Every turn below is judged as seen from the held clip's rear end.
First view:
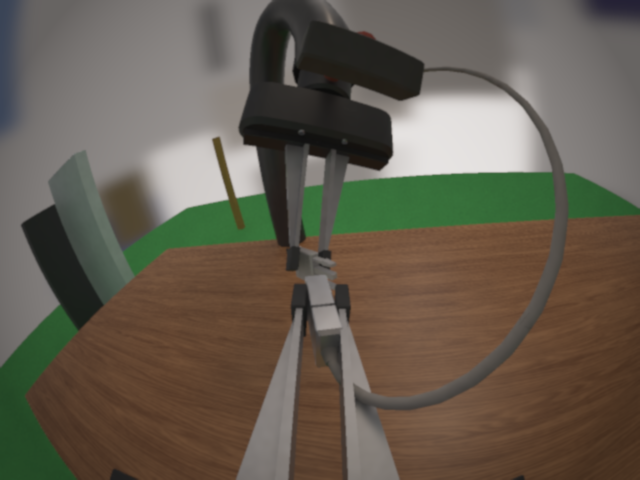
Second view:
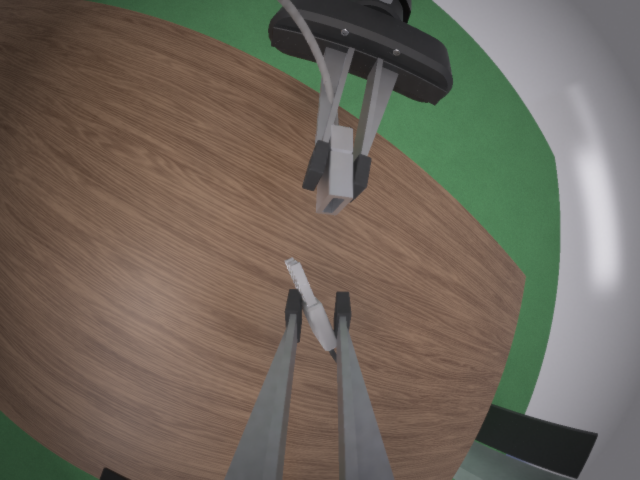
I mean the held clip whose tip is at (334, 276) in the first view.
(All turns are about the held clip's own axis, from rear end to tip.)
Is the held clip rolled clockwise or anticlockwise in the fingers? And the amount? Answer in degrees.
19° clockwise
